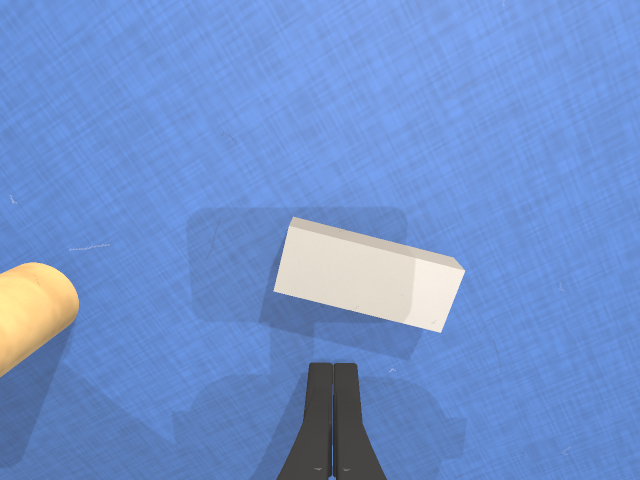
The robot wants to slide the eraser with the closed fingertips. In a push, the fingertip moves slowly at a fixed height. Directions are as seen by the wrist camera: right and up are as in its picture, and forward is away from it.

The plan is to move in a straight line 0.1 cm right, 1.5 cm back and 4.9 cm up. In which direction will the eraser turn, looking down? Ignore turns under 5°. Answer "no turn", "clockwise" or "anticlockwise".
clockwise

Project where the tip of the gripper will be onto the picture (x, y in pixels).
(337, 246)

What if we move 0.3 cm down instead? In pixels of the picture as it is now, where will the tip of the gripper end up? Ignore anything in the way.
(333, 395)
